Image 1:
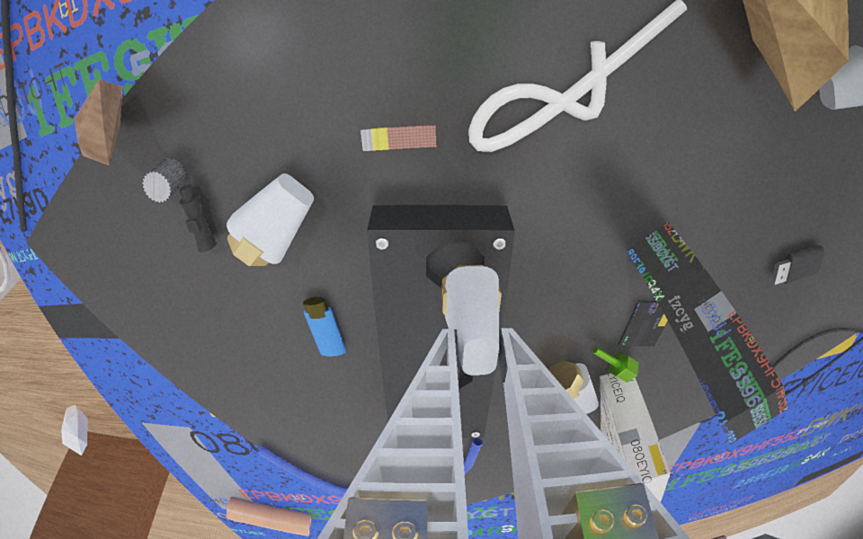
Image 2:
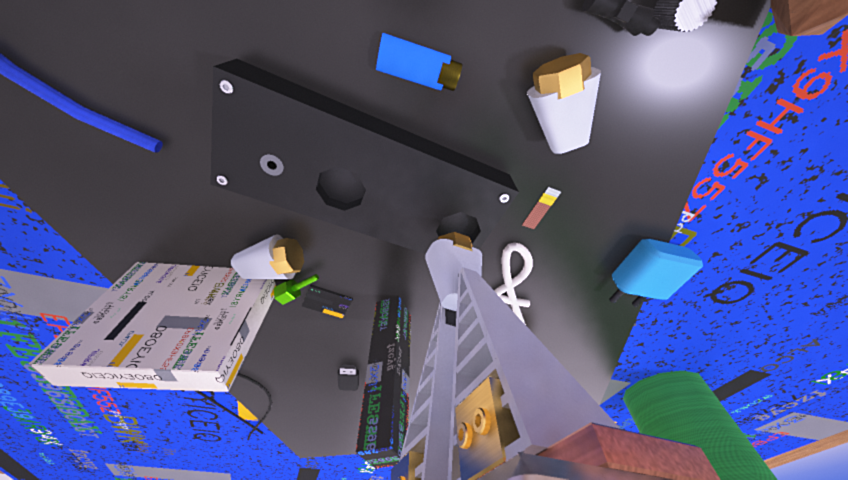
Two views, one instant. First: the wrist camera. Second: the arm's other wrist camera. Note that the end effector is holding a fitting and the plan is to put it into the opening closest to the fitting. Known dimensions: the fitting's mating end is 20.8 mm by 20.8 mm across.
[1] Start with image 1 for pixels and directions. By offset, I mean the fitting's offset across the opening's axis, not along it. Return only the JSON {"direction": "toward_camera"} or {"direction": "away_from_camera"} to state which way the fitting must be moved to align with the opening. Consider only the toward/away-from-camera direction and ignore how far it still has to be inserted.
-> {"direction": "toward_camera"}

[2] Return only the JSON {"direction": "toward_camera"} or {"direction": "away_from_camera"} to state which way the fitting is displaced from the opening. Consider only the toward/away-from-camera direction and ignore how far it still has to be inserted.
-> {"direction": "away_from_camera"}

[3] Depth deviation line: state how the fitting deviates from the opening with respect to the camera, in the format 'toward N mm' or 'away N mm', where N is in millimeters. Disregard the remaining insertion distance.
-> away 3 mm

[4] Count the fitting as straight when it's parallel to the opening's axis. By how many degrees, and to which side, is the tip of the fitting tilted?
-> 1.7° to the left

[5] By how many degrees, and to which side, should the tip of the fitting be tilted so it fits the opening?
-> 1.7° to the right

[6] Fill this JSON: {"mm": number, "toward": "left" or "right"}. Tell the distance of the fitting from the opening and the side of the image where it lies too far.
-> {"mm": 5, "toward": "right"}

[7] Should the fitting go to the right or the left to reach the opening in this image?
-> The left
